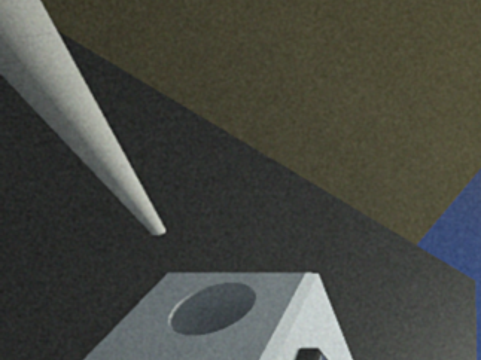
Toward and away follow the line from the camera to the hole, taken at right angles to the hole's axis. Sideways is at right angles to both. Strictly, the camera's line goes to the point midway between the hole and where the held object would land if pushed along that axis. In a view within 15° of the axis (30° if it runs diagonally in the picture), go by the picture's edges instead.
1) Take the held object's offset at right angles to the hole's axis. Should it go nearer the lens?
Yes
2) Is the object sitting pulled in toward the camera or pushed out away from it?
Pushed out away from the camera, 2 mm.
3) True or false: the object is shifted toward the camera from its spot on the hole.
False
